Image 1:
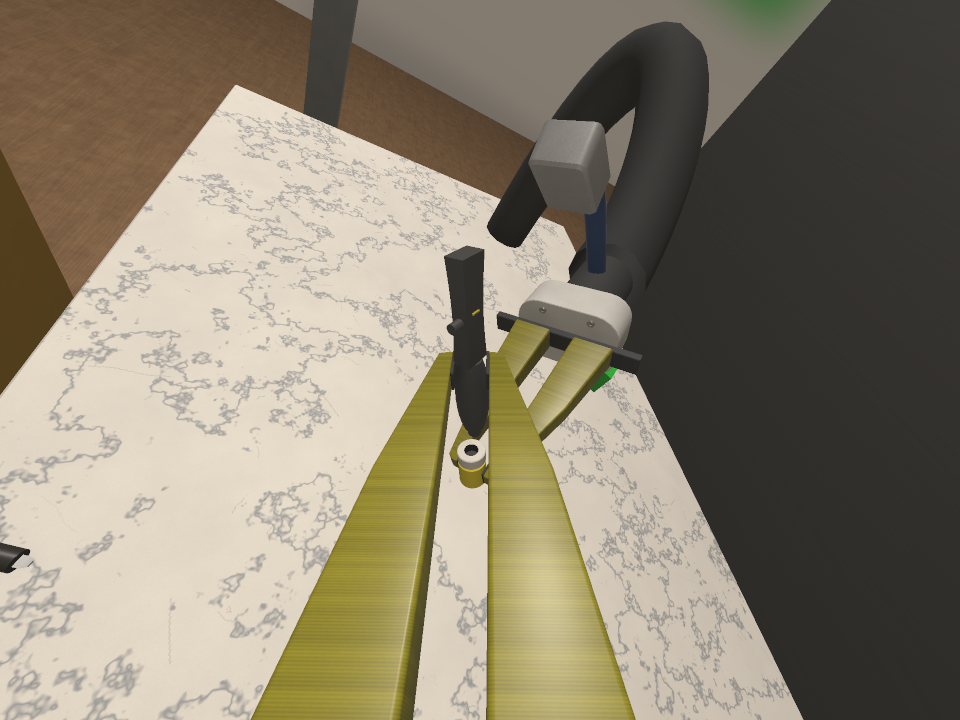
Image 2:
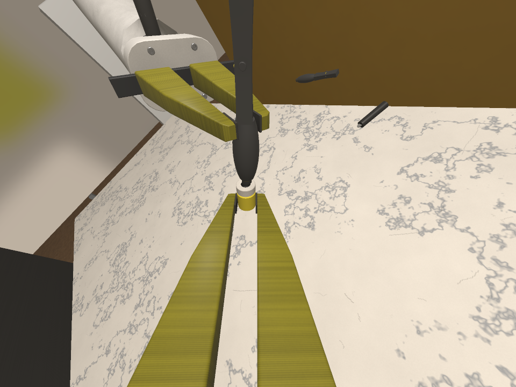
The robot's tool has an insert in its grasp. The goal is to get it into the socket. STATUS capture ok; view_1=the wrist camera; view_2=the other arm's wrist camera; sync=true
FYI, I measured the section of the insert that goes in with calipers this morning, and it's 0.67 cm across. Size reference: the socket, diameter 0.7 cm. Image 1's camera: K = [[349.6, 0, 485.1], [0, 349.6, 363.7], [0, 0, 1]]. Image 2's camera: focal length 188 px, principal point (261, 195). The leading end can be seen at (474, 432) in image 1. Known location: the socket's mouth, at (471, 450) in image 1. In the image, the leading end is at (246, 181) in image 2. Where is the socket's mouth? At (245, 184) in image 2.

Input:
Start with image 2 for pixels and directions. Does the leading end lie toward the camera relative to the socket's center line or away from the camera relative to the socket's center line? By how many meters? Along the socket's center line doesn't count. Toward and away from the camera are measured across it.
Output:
Toward, 0.0054 m
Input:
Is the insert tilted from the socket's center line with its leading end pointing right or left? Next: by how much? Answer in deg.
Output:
Left, 1°
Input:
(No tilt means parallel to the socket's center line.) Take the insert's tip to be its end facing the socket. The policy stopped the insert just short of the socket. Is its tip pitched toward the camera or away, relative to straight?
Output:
Its tip is pitched away from the camera.
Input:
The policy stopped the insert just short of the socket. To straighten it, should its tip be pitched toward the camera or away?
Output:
Its tip should be pitched toward the camera.
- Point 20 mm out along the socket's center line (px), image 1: (469, 422)
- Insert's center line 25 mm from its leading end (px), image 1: (472, 393)
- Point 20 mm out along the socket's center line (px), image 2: (244, 161)
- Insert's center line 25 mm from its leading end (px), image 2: (246, 150)
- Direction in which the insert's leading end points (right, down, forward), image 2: [-0.04, 0.67, 0.75]
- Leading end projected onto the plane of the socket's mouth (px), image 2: (247, 189)
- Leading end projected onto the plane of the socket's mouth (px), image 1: (475, 441)
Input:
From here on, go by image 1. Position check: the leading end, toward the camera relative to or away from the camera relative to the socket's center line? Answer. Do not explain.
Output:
Away
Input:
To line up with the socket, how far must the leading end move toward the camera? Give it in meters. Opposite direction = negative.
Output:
0.0051
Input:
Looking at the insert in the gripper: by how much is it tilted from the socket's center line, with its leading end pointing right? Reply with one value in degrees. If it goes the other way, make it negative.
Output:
0
